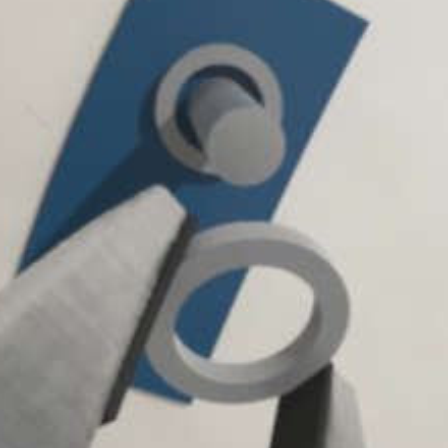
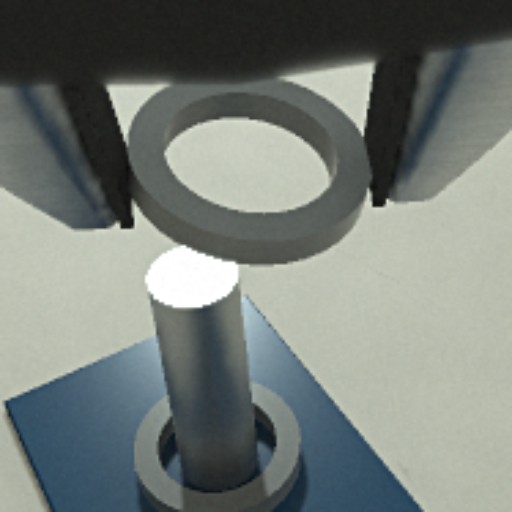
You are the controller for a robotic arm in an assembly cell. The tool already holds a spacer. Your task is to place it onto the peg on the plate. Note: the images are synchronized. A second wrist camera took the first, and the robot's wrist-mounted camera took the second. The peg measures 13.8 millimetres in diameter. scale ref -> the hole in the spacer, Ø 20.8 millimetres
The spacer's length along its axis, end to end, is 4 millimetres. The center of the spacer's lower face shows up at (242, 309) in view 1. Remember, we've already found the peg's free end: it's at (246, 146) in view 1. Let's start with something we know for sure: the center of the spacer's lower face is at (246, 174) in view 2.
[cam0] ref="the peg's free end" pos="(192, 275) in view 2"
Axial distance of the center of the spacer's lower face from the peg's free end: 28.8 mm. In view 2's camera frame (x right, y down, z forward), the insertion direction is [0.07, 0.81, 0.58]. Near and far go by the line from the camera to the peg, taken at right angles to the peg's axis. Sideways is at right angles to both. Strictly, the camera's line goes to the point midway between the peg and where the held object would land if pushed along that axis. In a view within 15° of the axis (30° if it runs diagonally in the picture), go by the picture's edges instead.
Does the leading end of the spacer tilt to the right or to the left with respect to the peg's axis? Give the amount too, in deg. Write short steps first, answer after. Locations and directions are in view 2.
Leading end at (246, 174)
10 mm back along its center line: (258, 112)
If it were straight, that would be at (239, 105)
The difference has a component of 16.8 px to the right
At about 8.71 px/mm, that's 16.8 / 8.71 = 1.9 mm
Its tail end leans asin(1.9 / 10) = 11° that way, so its leading end points to the left
Answer: 11° left
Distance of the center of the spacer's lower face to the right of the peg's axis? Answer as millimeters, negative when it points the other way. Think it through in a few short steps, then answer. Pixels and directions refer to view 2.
Leading end at (246, 174), peg at (192, 275)
Gap along the axis ≈ 28.8 mm
Pushed straight on, it lands at (262, 340)
Its miss has a component of 61.0 px to the right
Scale that way ≈ 6.93 px/mm
Offset = 61.0 / 6.93 = 8.8 mm
Answer: +8.8
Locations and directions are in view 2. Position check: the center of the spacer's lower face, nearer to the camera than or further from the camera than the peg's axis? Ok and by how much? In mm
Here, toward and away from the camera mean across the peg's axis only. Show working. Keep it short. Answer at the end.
View 2: leading end at (246, 174), peg at (192, 275)
View 1: leading end at (242, 309), peg at (246, 146)
Let g be the gap along the axis, d the offset away from view 2's camera, and s the offset to the right in view 2
s ≈ 8.8 mm
In view 2 it looks 11.0 mm out along the axis: 0.74 g + 0.67 d - 0.03 s = 11.0
In view 1 it looks -14.3 mm across the axis (right is positive): 1.0 d + 0.1 s = -14.3
Solving: g = 29.0 mm, d = -15.2 mm
Answer: 15.2 mm nearer
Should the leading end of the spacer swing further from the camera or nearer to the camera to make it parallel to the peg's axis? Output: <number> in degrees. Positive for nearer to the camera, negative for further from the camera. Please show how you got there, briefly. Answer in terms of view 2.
If it were straight, the spacer would be seen about 54° from end-on
It's seen about 46° from end-on
Its tail end leans 54 - 46 = 8° nearer to the camera, so its leading end points further from the camera
Answer: +8
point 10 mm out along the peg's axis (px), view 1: (256, 160)
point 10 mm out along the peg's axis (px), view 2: (185, 224)
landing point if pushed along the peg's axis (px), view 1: (216, 241)
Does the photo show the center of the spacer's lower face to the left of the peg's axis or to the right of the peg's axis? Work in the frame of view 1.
left
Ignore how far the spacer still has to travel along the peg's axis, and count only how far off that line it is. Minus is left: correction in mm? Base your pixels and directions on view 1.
12.2 mm
